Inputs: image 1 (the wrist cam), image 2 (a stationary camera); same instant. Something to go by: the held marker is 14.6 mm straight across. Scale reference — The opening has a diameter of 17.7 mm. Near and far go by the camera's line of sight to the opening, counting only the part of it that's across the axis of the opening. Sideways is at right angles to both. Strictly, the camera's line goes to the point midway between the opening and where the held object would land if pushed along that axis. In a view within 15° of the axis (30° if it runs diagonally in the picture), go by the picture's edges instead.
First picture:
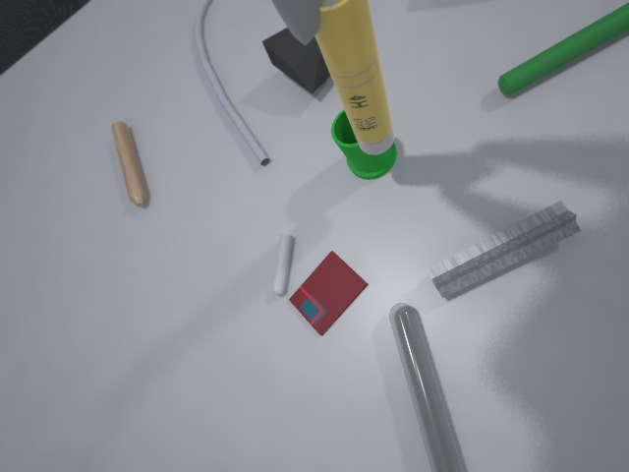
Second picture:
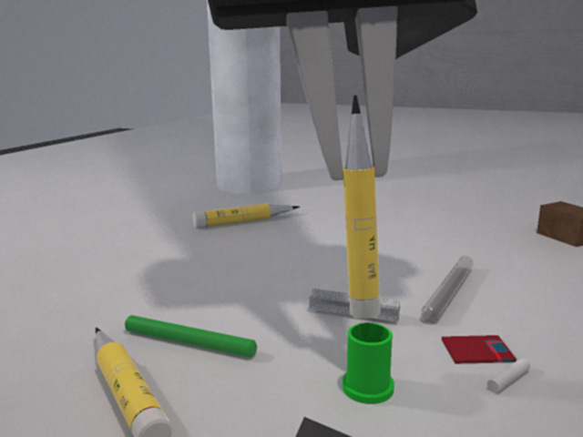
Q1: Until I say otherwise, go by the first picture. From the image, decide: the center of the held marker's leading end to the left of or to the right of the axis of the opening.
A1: Right
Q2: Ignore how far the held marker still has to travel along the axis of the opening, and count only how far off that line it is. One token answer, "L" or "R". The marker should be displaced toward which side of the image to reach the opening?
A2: L
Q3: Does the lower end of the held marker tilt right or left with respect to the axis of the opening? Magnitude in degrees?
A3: Left, 5 degrees
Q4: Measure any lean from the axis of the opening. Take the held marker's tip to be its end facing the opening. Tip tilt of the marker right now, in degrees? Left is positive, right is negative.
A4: +5°
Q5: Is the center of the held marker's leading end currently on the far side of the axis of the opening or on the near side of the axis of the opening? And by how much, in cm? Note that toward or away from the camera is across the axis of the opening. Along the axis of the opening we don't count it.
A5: Near side, 1.3 cm
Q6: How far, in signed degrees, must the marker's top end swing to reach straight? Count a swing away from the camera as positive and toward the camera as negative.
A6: +5°
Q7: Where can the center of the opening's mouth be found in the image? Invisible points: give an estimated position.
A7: (353, 125)
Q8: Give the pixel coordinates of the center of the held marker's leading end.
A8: (376, 139)
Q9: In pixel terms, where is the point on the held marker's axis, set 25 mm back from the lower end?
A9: (365, 103)
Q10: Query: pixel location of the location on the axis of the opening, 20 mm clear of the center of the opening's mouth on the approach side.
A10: (336, 97)
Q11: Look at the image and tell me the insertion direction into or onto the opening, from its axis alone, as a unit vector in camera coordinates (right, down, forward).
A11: [0.41, 0.26, 0.87]
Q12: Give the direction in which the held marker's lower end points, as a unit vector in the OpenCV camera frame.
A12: [0.30, 0.24, 0.92]
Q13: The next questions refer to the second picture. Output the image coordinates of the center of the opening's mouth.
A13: (369, 332)
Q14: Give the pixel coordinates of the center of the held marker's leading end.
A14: (365, 314)
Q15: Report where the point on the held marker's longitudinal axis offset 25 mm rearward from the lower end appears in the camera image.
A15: (363, 265)
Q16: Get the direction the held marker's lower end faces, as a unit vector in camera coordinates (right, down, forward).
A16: [0.07, 0.98, 0.20]
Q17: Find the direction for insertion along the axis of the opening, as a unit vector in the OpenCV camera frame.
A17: [0.01, 0.95, 0.30]
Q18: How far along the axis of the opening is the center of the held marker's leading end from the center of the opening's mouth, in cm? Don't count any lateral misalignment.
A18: 0.2 cm
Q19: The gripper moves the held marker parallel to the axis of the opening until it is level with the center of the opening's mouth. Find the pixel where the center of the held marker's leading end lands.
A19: (365, 317)
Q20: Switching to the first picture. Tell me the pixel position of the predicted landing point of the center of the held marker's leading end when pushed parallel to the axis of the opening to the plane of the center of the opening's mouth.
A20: (377, 141)
